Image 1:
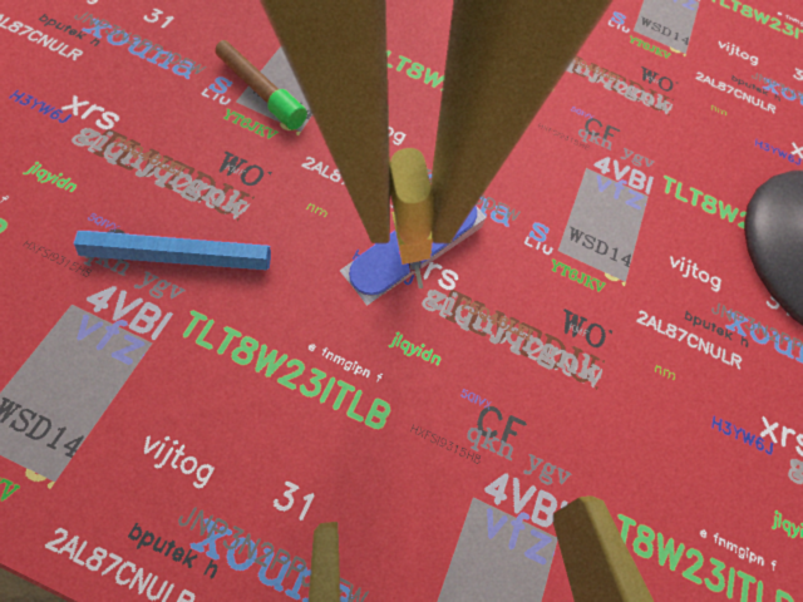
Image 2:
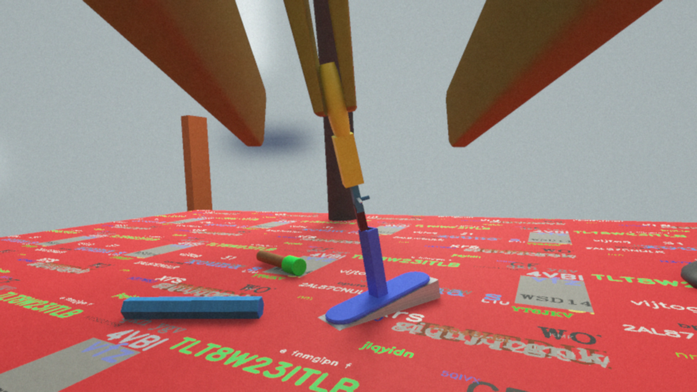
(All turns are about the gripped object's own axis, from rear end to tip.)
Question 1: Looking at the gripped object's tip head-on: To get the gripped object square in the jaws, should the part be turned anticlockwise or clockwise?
anticlockwise

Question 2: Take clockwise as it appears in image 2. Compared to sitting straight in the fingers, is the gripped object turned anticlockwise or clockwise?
anticlockwise

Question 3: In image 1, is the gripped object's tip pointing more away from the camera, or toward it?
away
